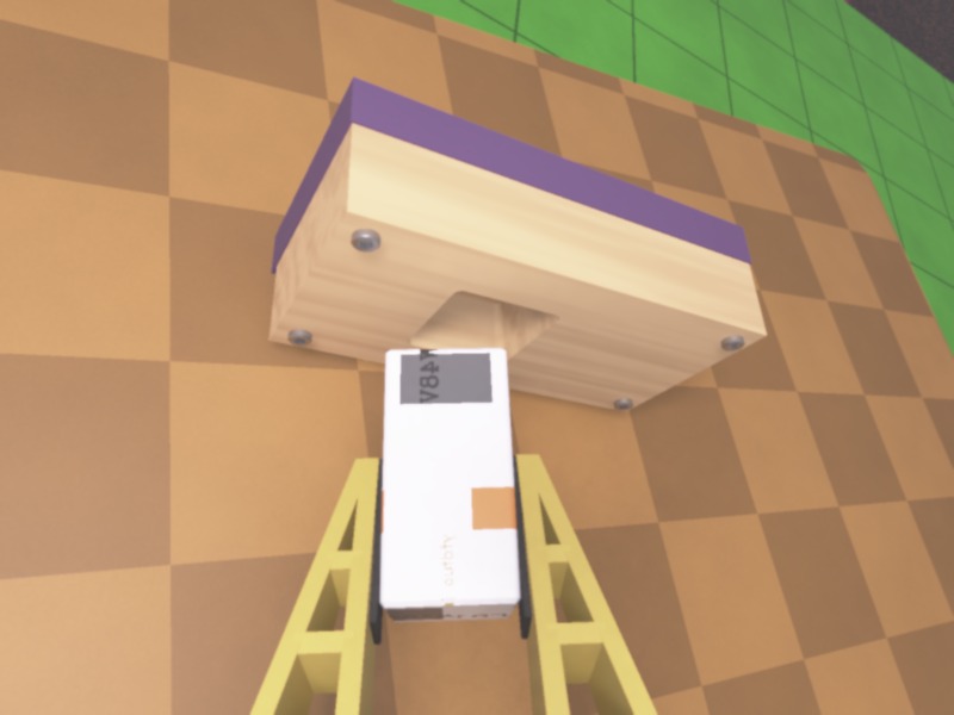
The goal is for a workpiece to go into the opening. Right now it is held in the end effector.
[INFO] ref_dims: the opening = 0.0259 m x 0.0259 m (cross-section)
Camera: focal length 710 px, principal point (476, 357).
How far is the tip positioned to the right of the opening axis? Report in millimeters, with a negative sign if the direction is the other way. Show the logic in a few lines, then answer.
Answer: Tip at (446, 372), opening at (482, 330)
Gap along the axis ≈ 10.4 mm
Pushed straight in, it lands at (445, 330)
Its miss has a component of 36.2 px to the left
Scale that way ≈ 4.47 px/mm
Offset = 36.2 / 4.47 = 8.1 mm
Answer: -8.1
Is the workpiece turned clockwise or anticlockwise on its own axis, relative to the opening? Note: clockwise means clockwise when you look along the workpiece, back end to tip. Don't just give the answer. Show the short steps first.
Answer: Across its tip, its midline runs from (394, 373) to (498, 371)
Matched to the opening, that would run from (398, 362) to (491, 381)
So it's rolled about 27° anticlockwise
Answer: Anticlockwise
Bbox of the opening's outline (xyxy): [405, 289, 562, 364]
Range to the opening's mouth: 15.9 cm
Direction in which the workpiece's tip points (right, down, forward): [-0.03, -0.90, 0.44]
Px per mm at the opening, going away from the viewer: 2.2
